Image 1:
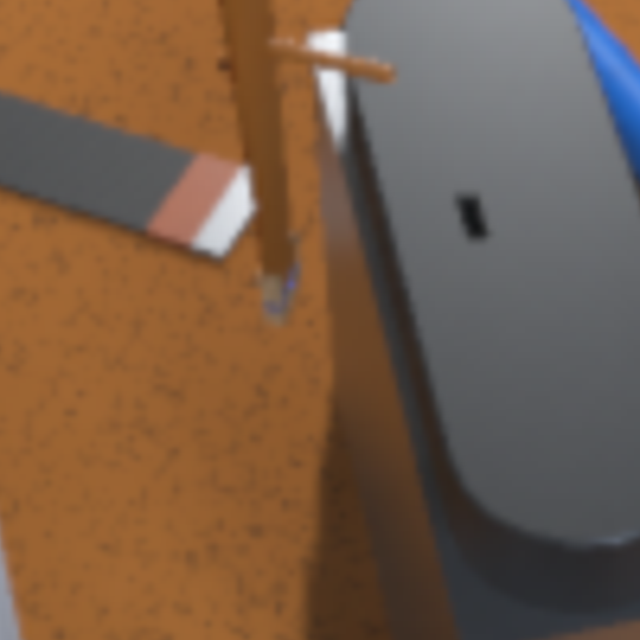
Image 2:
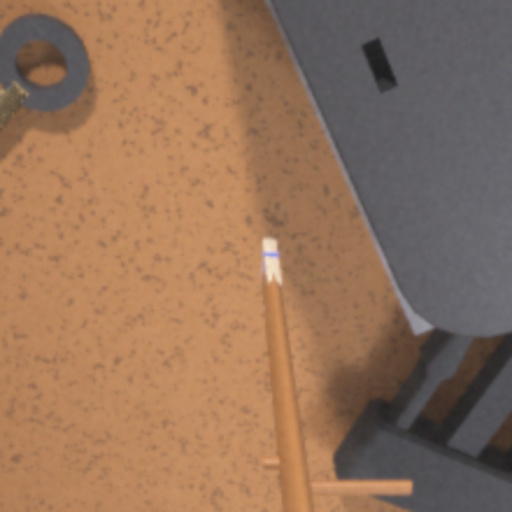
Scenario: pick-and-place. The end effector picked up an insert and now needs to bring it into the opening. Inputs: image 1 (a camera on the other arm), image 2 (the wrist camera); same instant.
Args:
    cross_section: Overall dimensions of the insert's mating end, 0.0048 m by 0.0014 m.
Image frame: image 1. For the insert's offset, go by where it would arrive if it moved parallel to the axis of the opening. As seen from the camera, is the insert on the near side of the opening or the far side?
near

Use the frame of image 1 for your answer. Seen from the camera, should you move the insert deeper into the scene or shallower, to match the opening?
Deeper

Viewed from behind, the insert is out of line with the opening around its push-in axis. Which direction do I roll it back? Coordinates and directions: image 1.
Counterclockwise

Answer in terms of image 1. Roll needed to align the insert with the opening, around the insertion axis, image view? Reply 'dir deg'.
ccw 28

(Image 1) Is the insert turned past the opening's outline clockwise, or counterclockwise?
clockwise

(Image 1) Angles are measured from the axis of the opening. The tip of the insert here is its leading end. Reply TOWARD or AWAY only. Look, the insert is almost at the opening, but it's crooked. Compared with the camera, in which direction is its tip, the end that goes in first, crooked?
AWAY

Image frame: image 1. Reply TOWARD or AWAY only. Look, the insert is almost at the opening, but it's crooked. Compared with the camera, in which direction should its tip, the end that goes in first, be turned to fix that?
TOWARD

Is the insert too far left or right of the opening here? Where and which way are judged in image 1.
left

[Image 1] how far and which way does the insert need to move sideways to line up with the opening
16.1 mm right
